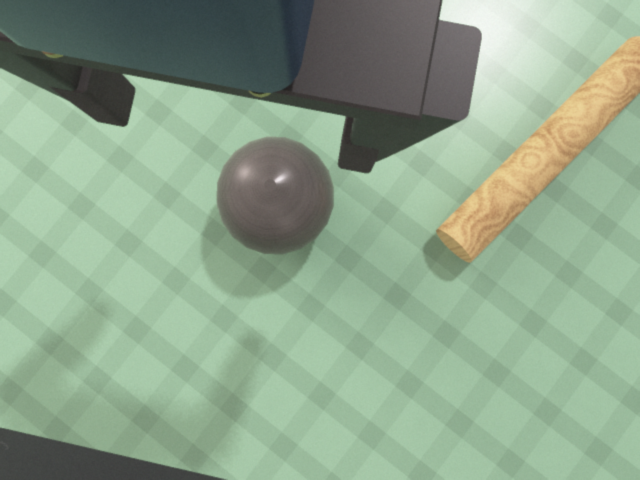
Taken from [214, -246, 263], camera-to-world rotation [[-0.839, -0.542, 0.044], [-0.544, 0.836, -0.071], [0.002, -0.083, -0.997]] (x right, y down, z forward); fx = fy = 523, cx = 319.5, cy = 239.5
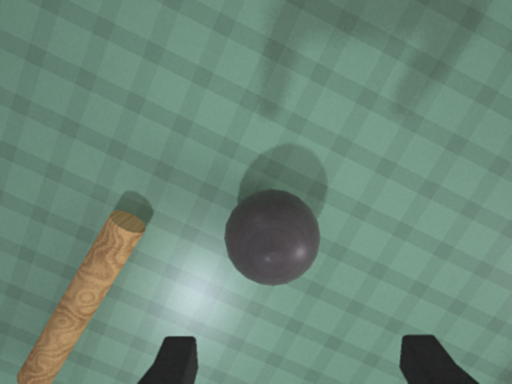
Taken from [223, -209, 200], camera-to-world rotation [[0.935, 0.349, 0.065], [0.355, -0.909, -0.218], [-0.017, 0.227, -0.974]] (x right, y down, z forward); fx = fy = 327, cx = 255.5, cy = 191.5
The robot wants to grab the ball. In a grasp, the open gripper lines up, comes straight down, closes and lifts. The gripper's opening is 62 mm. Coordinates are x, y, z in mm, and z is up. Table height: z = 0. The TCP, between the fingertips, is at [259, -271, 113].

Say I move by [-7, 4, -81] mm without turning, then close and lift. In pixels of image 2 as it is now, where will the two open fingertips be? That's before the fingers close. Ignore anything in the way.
[216, 237] and [330, 236]

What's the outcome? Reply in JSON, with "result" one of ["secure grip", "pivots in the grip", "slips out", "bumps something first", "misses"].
{"result": "secure grip"}
